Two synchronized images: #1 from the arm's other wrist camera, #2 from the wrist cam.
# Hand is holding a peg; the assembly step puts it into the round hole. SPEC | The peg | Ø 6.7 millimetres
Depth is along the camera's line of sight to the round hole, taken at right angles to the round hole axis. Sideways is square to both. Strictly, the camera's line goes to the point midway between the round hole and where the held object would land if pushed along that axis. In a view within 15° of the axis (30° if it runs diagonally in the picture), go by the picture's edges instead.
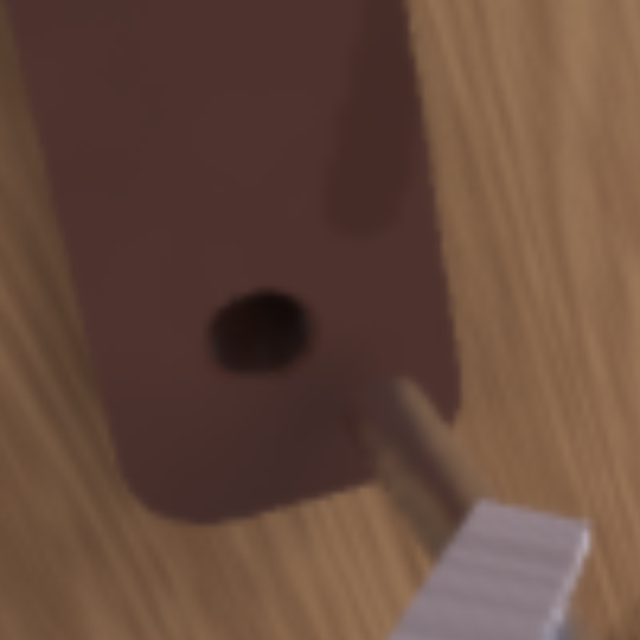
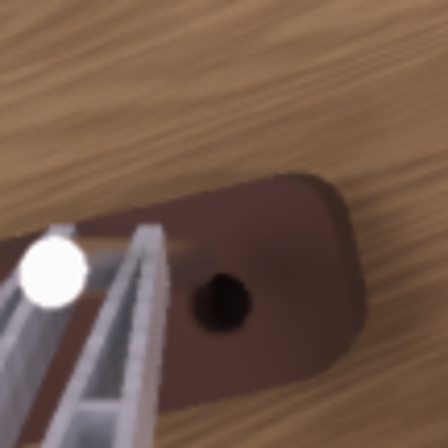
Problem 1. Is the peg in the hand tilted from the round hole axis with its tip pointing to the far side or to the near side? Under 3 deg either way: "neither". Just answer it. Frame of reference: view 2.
neither
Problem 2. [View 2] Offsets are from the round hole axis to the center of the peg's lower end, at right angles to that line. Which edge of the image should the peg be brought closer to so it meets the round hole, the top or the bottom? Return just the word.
bottom
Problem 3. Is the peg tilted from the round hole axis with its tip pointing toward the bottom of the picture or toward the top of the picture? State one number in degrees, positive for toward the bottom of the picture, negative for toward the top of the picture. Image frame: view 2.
6.2
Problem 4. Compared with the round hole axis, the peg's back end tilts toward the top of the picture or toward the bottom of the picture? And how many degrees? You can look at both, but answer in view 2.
up, 6.2 deg
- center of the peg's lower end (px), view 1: (384, 412)
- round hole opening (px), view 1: (260, 337)
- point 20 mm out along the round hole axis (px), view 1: (305, 464)
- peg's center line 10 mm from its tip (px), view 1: (423, 470)
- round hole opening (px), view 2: (220, 304)
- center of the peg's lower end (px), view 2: (193, 263)
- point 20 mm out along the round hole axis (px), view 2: (182, 326)
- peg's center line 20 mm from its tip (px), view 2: (139, 266)
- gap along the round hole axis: 13.9 mm
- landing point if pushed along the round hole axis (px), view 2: (218, 252)
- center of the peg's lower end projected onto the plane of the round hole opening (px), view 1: (349, 328)
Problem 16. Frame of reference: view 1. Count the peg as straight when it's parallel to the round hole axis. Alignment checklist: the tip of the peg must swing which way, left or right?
right
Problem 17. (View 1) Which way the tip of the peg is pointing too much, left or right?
It points too much to the left.
